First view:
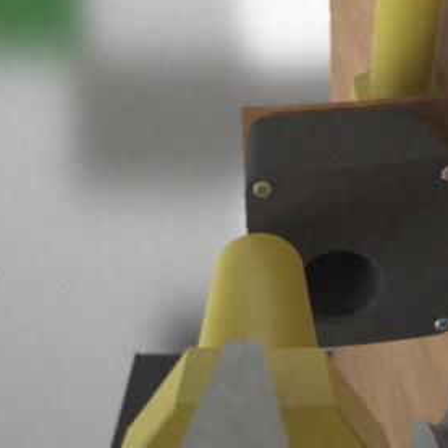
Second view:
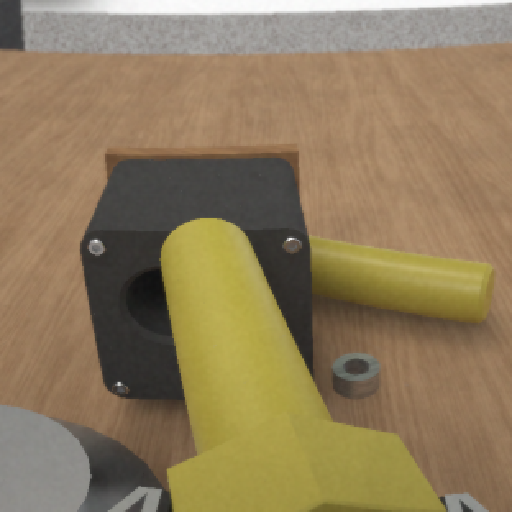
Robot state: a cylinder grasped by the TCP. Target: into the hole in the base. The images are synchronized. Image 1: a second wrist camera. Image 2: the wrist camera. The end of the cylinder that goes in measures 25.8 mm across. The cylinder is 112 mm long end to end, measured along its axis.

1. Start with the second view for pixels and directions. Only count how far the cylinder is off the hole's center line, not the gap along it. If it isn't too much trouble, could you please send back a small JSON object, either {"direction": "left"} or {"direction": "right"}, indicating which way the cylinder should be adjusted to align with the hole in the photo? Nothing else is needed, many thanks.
{"direction": "left"}

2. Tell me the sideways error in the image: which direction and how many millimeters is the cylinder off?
Right, 9.0 mm
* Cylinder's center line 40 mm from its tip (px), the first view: (258, 323)
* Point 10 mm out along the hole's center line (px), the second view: (165, 325)
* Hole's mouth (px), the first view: (338, 288)
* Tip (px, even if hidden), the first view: (259, 270)

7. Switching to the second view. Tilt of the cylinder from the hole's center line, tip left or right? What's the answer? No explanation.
Left

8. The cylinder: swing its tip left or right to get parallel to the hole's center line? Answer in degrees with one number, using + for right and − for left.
+10
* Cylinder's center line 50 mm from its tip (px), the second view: (238, 360)

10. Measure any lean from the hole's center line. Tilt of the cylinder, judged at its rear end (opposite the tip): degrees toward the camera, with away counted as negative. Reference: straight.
2°
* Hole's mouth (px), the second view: (168, 307)
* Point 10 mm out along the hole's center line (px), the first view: (341, 304)
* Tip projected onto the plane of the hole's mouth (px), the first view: (259, 257)
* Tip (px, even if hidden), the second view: (205, 254)
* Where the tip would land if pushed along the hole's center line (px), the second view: (206, 241)

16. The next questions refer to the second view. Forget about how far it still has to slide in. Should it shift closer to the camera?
No
